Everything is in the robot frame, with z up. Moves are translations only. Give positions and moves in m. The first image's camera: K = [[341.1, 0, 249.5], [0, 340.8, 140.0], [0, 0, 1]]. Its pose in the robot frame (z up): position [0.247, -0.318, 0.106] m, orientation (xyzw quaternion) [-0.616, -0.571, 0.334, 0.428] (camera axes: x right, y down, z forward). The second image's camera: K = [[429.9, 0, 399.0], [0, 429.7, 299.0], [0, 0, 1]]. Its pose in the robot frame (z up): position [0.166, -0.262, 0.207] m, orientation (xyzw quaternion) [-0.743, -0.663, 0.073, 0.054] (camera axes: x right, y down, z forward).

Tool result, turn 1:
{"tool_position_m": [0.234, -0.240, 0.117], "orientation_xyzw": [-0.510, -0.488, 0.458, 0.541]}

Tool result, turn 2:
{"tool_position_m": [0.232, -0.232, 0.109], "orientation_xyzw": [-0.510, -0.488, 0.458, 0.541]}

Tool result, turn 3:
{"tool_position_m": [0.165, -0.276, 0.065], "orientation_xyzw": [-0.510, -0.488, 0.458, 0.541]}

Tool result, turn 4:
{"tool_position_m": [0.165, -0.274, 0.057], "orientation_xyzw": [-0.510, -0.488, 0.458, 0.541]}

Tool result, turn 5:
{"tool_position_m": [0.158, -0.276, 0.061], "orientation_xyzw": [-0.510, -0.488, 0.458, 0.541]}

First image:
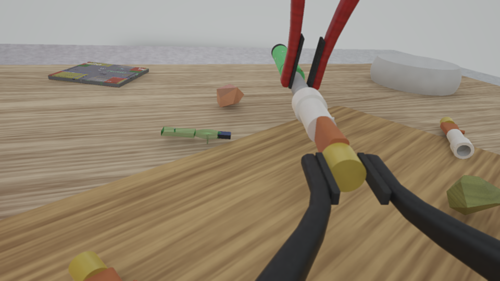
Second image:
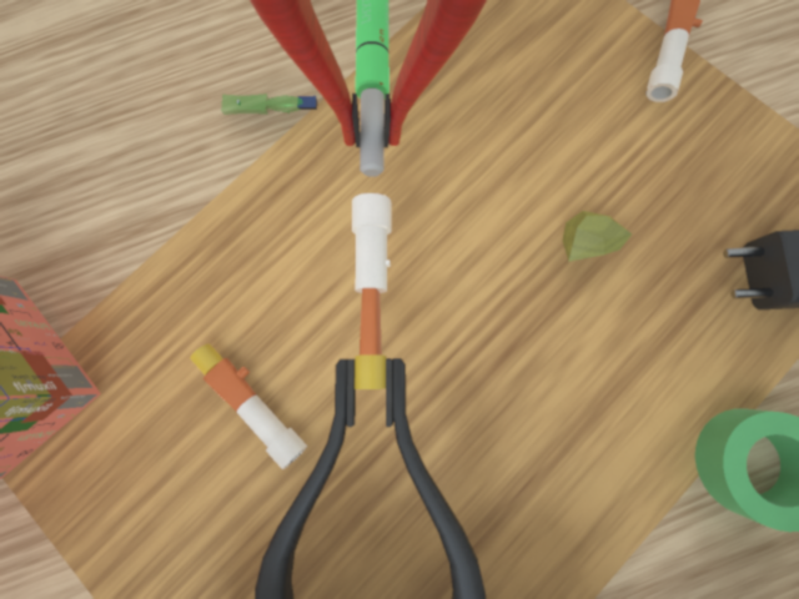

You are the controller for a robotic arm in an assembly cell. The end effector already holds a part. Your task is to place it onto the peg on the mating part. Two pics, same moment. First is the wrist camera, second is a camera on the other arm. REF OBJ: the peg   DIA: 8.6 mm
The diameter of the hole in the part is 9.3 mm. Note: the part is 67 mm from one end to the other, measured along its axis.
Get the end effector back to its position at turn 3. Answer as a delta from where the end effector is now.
[0.007, 0.000, 0.004]
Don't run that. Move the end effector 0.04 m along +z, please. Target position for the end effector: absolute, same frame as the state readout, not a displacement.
[0.158, -0.276, 0.101]
